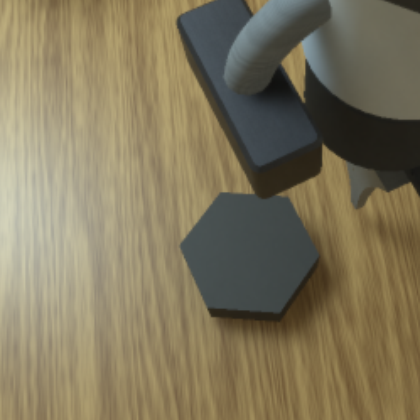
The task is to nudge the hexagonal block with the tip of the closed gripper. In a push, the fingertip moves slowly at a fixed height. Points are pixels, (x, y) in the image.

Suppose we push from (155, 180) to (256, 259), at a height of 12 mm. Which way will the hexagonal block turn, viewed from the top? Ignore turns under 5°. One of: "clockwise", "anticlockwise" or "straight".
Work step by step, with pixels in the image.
In the image, it goes mostly right.
The center of mass is at (249, 256).
The push's line passes through the center of mass.
Pushing right, through the center of mass, slides it with almost no turn.
Answer: straight
